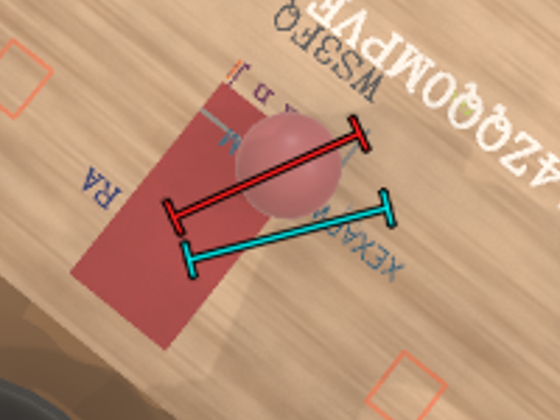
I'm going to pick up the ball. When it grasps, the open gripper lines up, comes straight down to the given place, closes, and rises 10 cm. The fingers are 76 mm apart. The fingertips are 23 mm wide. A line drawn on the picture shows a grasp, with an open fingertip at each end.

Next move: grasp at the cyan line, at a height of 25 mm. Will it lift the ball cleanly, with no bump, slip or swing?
No
